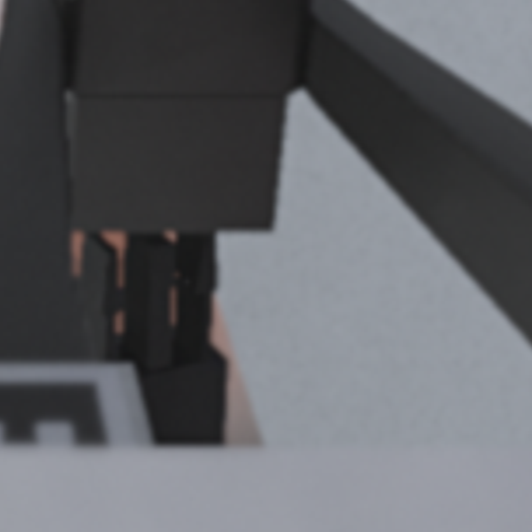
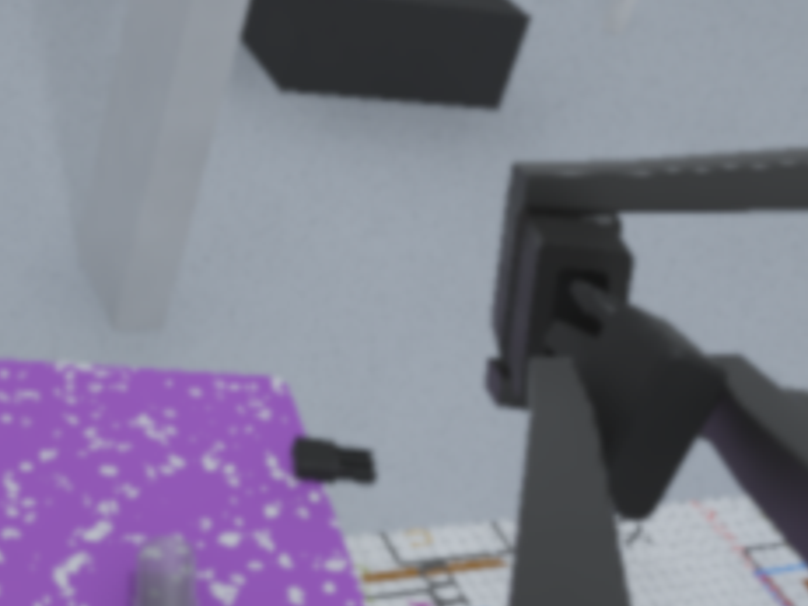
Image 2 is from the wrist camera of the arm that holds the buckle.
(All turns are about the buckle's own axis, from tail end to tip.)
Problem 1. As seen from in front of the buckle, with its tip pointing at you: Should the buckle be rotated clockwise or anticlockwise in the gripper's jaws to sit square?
Clockwise
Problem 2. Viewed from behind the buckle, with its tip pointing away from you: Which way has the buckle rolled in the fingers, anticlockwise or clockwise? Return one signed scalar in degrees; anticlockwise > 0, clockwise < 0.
-29
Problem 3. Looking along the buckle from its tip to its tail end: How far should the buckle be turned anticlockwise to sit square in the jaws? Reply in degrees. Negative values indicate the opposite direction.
-29
